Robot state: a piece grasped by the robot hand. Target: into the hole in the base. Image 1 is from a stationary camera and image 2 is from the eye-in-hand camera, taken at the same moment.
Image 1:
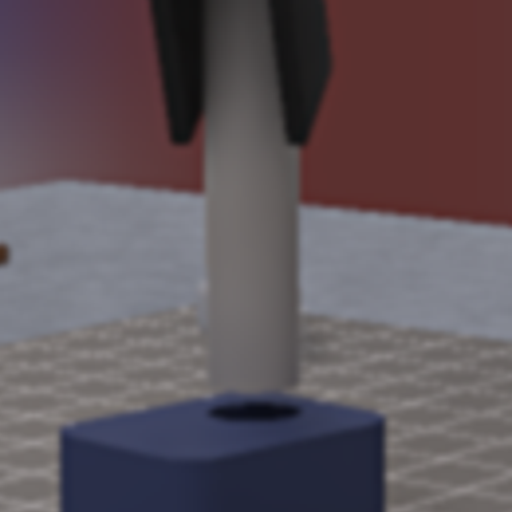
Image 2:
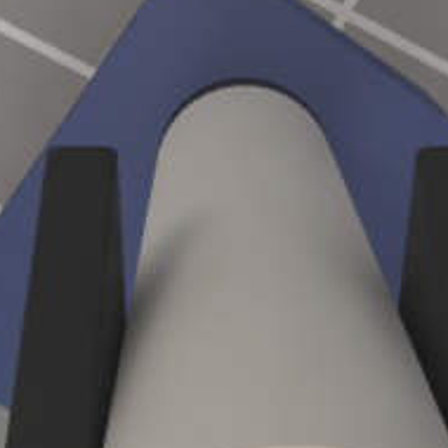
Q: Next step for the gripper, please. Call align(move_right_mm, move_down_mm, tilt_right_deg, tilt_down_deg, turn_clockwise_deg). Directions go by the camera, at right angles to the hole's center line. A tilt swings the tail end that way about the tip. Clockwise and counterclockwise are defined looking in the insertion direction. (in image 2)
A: align(0.0, 0.0, 0, 0, 0)
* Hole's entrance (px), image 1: (254, 411)
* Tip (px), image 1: (254, 383)
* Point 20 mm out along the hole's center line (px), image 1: (253, 283)
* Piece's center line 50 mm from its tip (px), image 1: (250, 61)
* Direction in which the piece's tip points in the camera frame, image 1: [0.01, 1.00, 0.07]
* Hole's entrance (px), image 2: (243, 162)
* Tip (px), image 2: (244, 173)
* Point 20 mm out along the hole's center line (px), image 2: (249, 218)
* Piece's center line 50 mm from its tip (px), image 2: (266, 381)
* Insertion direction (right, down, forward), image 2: [0.00, -0.25, 0.97]
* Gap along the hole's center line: 4.4 mm
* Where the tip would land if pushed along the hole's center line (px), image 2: (243, 162)
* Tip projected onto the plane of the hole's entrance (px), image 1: (254, 411)
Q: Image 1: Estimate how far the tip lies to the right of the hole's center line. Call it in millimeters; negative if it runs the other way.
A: 0.0
